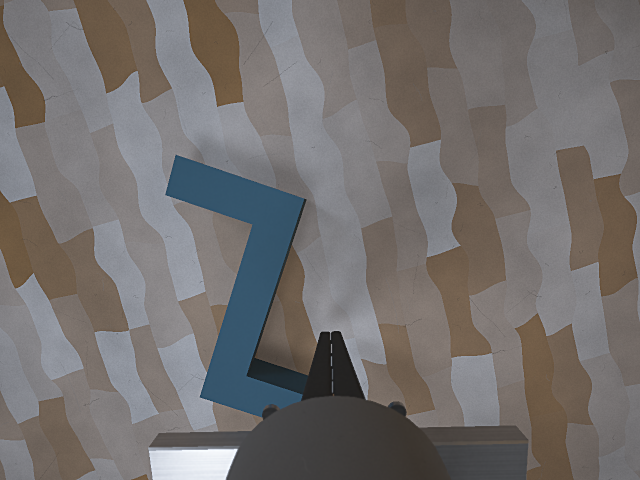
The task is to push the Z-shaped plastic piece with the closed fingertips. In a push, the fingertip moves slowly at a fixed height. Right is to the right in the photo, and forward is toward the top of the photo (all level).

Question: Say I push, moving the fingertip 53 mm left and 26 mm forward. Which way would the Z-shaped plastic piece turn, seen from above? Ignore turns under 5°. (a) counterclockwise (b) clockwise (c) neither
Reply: c
